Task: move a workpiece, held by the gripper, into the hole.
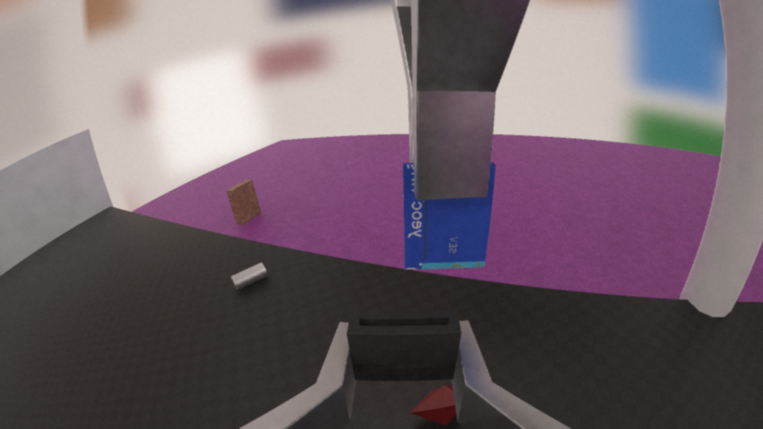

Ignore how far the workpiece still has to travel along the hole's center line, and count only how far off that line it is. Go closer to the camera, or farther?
Closer.

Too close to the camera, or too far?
Too far.

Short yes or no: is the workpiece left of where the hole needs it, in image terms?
No

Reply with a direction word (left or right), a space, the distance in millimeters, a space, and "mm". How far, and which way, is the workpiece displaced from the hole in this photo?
right 10.9 mm

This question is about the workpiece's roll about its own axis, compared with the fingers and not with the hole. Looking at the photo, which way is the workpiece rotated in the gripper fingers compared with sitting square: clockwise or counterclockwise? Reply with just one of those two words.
clockwise
